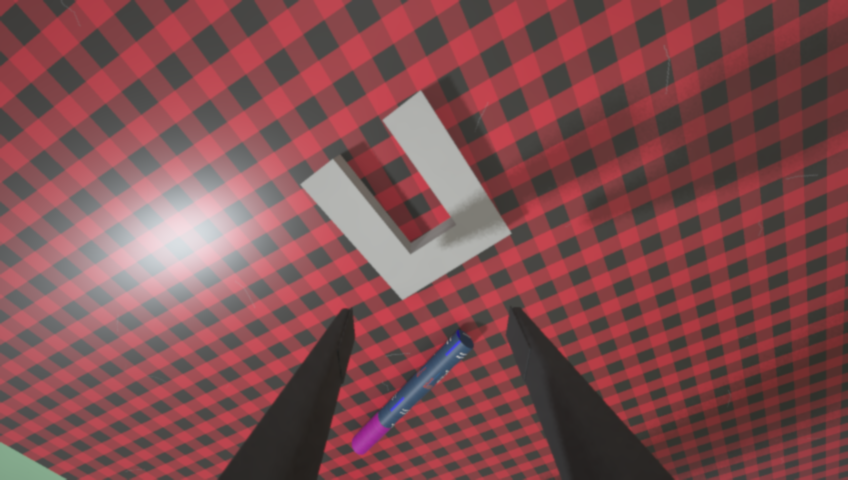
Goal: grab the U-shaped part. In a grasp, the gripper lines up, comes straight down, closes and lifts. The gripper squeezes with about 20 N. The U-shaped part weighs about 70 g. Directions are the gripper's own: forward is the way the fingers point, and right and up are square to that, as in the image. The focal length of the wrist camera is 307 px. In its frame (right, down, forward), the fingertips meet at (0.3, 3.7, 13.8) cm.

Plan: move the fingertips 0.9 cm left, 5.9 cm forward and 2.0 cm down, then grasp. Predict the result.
It slips out as the fingers close.

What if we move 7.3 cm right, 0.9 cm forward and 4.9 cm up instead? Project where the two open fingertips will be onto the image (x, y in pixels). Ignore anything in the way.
(524, 211) and (687, 211)

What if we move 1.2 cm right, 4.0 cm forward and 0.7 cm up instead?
(388, 265) and (510, 264)

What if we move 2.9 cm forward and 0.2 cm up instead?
(363, 284) and (493, 283)

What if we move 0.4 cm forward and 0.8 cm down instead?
(357, 329) and (503, 328)
